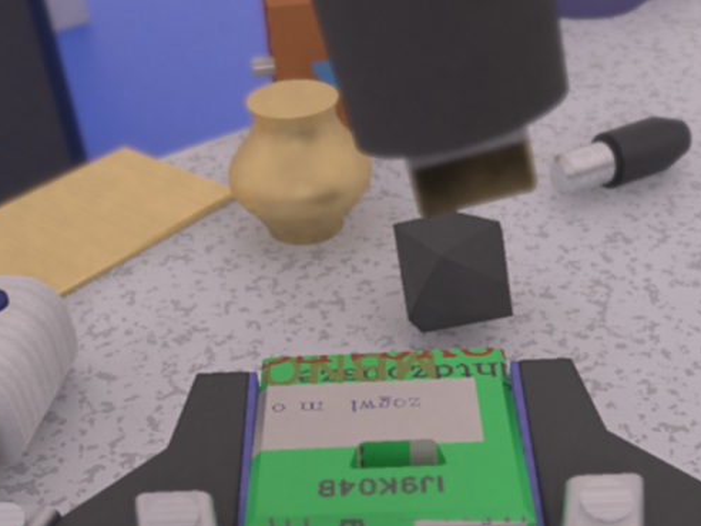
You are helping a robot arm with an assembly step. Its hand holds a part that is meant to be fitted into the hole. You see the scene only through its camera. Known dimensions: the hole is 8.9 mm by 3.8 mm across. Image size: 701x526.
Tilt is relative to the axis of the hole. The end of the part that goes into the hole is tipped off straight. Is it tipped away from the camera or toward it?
away
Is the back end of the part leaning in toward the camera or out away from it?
toward
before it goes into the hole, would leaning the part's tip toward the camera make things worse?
no
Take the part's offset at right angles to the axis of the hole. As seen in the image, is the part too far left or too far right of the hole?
Too far right
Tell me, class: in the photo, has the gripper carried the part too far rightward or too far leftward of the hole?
It has carried it too far rightward.
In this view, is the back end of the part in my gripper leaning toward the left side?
Yes
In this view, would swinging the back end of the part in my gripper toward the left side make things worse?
Yes
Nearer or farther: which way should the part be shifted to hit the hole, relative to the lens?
Farther
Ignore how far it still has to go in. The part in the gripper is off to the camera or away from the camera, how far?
To the camera, 2.4 mm.
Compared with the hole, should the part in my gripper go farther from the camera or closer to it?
It should go farther from the camera.
